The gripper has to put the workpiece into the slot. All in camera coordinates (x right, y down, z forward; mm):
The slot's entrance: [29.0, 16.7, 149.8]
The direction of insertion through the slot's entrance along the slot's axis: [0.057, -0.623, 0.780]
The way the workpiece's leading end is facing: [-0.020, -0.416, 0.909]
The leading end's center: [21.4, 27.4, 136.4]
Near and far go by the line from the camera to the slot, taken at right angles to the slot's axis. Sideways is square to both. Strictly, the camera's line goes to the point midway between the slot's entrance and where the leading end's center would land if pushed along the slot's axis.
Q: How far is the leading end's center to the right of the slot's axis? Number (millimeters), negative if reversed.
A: -7
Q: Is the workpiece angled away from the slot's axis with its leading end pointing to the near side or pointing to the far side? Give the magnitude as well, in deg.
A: 13.1 degrees to the far side
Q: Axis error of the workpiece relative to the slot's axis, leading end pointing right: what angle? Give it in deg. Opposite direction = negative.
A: -6.8
